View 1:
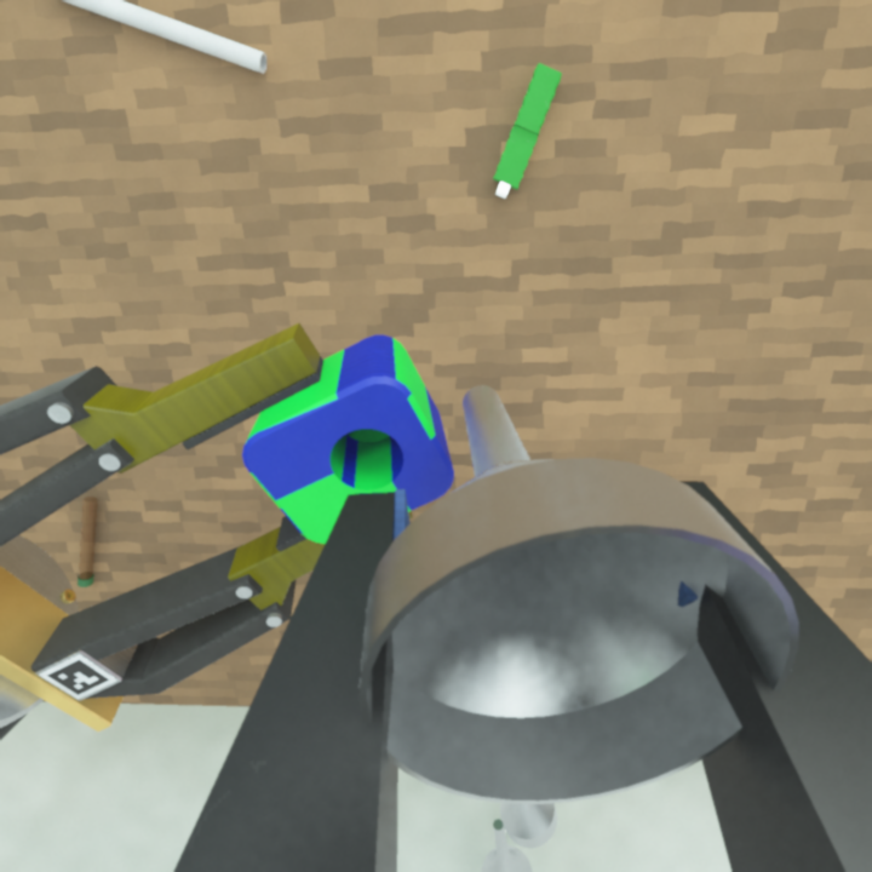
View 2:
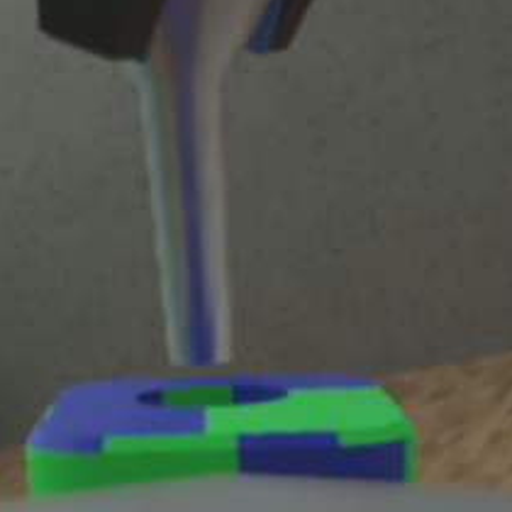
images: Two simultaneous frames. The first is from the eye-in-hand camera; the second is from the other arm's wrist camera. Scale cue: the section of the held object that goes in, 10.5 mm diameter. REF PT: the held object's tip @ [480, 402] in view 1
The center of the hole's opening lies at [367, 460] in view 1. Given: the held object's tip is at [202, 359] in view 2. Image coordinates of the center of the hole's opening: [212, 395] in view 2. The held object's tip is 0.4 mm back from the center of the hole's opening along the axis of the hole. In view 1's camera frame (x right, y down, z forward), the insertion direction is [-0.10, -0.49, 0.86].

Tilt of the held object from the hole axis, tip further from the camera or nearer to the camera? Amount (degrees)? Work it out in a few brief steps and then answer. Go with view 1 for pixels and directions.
If it were straight, the held object would be seen about 28° from end-on
It's seen about 26° from end-on
Its back end leans 28 - 26 = 2° nearer to the camera, so its tip points further from the camera
Answer: 2° further
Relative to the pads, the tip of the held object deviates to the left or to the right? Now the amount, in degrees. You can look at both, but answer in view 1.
2° left
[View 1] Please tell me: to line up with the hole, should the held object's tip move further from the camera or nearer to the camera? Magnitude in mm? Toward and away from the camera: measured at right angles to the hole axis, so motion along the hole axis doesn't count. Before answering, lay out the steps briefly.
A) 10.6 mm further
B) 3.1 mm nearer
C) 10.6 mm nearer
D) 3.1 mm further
View 1: tip at [480, 402], hole at [367, 460]
View 2: tip at [202, 359], hole at [212, 395]
Let g be the gap along the axis, d the offset away from view 1's camera, and s the offset to the right in view 1
s ≈ 28.4 mm
In view 1 it looks -14.1 mm out along the axis: 0.54 g + 0.82 d - 0.2 s = -14.1
In view 2 it looks 4.6 mm out along the axis: 0.99 g - 0.04 d + 0.13 s = 4.6
Solving: g = 0.5 mm, d = -10.6 mm
Answer: A
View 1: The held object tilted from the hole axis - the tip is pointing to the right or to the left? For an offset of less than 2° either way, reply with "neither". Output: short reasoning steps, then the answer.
Tip at [480, 402]
50 mm back along its center line: [531, 556]
If it were straight, that would be at [548, 559]
The difference has a component of 17.6 px to the left
At about 7.31 px/mm, that's 17.6 / 7.31 = 2.4 mm
Its back end leans asin(2.4 / 50) = 3° that way, so its tip points to the right
Answer: Right
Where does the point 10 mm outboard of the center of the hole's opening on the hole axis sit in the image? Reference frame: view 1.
[366, 484]
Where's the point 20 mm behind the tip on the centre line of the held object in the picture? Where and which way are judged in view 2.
[190, 201]
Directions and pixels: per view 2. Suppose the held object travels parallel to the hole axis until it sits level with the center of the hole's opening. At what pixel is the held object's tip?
[202, 362]
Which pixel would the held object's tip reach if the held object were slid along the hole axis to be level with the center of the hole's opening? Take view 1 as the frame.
[480, 401]
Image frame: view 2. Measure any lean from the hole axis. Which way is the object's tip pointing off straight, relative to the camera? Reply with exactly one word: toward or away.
away
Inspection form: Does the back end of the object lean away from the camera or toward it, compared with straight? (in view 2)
The back end leans 2° toward the camera.
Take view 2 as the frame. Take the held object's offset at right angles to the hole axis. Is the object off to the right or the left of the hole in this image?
The left
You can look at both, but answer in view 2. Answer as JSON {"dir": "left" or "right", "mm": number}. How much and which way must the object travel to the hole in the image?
{"dir": "right", "mm": 1.1}
